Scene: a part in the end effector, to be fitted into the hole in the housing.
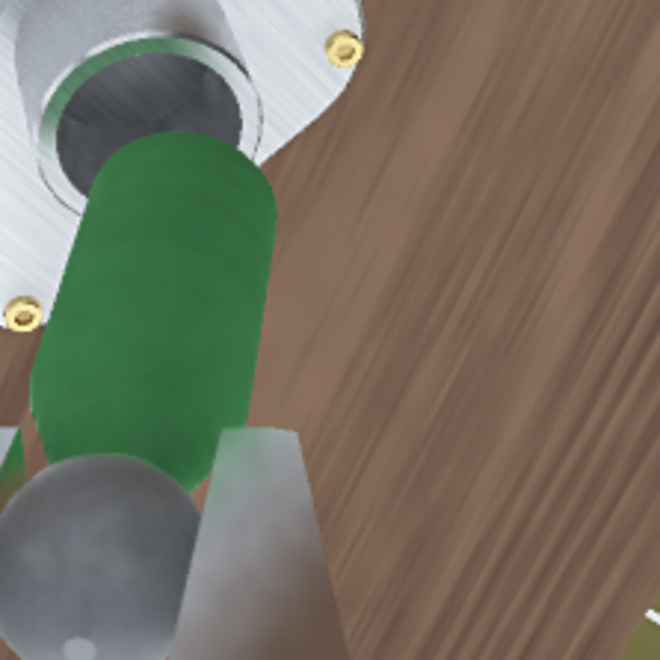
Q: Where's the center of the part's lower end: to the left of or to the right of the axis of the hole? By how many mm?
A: 0.8 mm right
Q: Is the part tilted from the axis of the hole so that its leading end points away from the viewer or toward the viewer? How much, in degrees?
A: 6° away
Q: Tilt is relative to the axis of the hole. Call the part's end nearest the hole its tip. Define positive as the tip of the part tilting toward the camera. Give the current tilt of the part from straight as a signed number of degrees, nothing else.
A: -6
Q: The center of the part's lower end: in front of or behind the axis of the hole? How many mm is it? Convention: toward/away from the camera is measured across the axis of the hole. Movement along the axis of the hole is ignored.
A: 4.0 mm behind
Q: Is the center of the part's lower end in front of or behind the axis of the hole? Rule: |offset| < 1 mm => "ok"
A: behind
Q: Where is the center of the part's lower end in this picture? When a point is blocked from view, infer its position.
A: (184, 209)
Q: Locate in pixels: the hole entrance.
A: (150, 134)
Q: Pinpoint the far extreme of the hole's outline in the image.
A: (174, 207)
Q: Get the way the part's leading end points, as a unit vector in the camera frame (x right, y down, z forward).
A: [0.00, -0.45, 0.89]
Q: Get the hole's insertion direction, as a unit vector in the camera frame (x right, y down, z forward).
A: [-0.30, -0.46, 0.83]
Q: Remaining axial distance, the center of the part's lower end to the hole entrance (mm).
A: 7.0 mm
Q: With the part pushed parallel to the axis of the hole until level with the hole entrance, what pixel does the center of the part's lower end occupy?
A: (170, 167)
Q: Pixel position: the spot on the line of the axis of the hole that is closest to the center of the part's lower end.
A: (164, 176)
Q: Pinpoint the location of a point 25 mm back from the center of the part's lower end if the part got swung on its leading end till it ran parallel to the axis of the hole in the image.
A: (243, 388)
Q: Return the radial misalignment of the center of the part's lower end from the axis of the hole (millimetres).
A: 4.1
